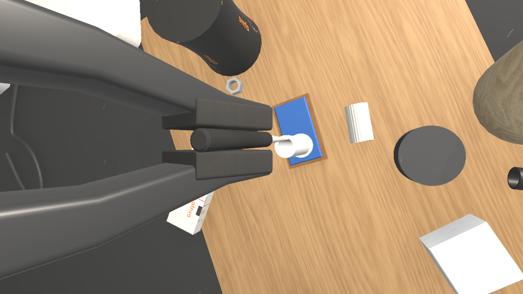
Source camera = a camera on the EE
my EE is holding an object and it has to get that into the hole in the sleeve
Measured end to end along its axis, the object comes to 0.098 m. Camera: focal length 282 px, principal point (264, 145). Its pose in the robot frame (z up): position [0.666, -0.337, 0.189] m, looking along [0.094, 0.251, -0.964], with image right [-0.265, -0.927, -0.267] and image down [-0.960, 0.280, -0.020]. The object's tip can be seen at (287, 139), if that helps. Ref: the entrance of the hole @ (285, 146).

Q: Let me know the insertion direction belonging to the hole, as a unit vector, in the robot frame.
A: [0.00, -0.13, -0.99]

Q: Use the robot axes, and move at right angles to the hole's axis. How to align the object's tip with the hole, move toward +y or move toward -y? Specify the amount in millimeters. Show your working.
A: Move toward the bottom of the picture ≈ 4.9 mm, along [-0.97, 0.26, -0.03]
Move further from the camera ≈ 4.2 mm, along [0.26, 0.96, -0.12]
y: 4.9 × 0.26 + 4.2 × 0.96 = 5.3 mm
Answer: +y, 5.3 mm

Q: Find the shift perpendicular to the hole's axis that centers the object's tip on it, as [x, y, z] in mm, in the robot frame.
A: [-3.6, 5.2, -0.7]

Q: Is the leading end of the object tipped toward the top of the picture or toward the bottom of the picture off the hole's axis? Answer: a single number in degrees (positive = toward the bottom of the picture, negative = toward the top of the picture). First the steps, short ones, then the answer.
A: Leading end at (287, 139)
50 mm back along its center line: (257, 139)
If it were straight, that would be at (255, 138)
The difference has a component of 0.9 px toward the bottom of the picture
At about 2.08 px/mm, that's 0.9 / 2.08 = 0.4 mm
Its tail end leans asin(0.4 / 50) = 0° that way
Answer: 0

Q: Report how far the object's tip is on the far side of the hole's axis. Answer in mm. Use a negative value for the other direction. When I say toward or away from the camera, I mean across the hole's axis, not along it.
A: -4.2

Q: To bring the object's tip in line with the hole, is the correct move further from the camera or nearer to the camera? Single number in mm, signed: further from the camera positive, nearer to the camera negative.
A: 4.2

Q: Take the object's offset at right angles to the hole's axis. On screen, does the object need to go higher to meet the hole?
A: No

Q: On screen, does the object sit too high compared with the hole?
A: Yes

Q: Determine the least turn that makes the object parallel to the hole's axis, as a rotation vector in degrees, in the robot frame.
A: [-1, 1, 0]

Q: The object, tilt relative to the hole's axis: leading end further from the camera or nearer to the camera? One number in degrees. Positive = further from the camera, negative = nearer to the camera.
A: 1

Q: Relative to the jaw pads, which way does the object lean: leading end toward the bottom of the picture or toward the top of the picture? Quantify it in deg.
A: up, 1 degree
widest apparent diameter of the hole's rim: 17 px
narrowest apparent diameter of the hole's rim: 16 px
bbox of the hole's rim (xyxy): [277, 138, 293, 154]
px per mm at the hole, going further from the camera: 1.4
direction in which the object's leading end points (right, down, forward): [0.37, -0.02, 0.93]
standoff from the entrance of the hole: 7.9 mm
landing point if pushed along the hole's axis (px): (291, 139)
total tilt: 1 degree
